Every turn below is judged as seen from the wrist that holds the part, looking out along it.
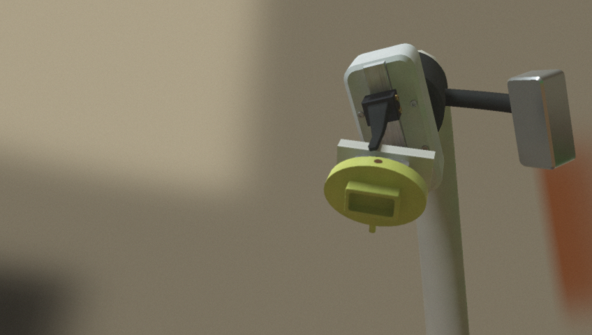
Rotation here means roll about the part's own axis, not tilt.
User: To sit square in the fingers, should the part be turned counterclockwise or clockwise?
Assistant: Clockwise
